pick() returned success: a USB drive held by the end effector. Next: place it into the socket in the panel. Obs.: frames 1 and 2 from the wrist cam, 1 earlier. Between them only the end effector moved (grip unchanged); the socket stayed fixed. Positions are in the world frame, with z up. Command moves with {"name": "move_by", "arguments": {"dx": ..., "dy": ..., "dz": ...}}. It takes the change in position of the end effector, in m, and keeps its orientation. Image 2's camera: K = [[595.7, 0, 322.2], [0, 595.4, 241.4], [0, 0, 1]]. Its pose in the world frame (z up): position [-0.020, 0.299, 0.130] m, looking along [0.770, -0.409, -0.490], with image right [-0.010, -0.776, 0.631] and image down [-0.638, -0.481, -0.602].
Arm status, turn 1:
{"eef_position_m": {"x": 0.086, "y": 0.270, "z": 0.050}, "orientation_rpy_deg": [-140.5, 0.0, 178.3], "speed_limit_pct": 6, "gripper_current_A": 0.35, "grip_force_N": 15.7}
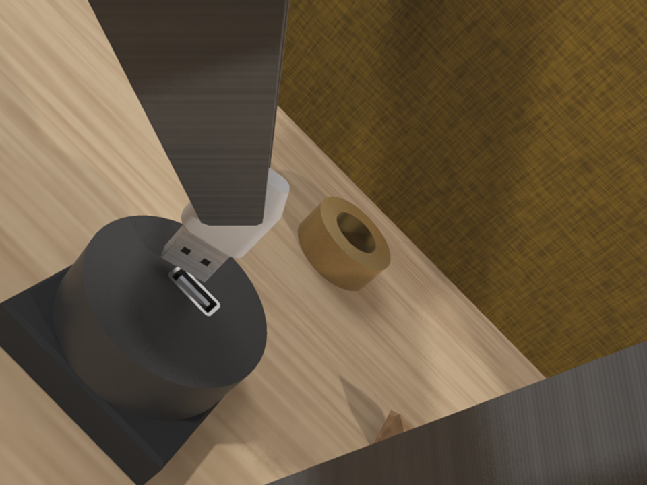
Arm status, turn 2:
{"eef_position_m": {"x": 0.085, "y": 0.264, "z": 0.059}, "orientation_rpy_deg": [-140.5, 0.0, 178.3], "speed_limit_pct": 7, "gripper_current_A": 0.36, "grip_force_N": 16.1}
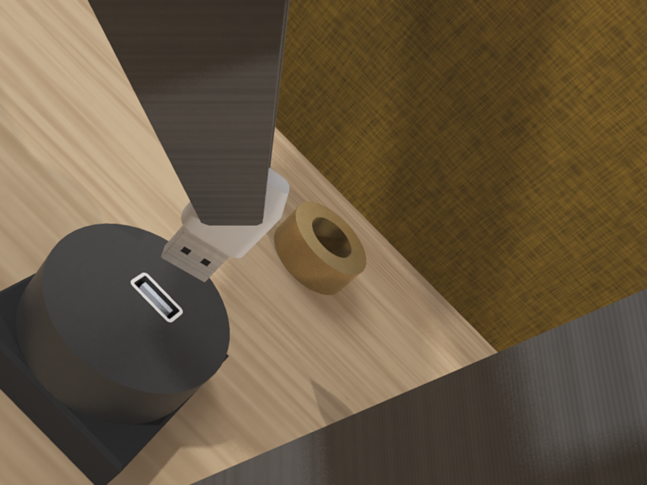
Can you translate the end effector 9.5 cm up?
{"name": "move_by", "arguments": {"dx": 0.000, "dy": 0.000, "dz": 0.095}}
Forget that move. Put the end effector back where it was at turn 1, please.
{"name": "move_by", "arguments": {"dx": 0.001, "dy": 0.006, "dz": -0.009}}
